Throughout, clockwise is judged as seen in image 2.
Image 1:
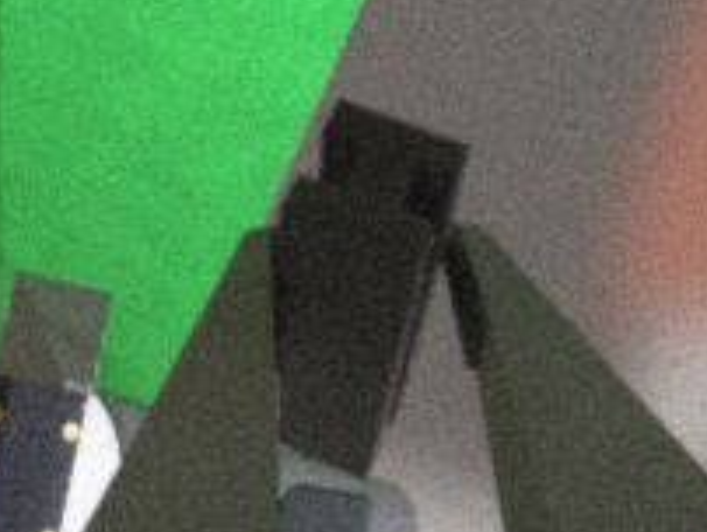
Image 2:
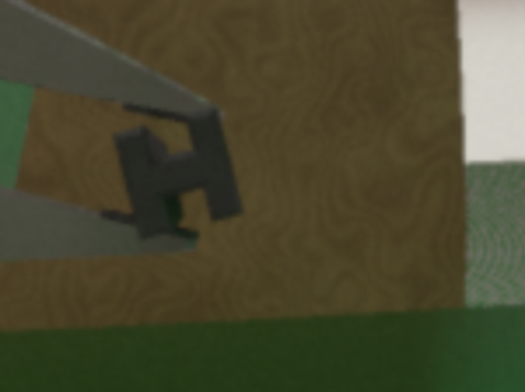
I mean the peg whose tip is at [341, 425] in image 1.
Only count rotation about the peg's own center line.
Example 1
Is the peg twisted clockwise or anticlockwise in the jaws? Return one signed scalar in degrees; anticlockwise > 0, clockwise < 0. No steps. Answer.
+27
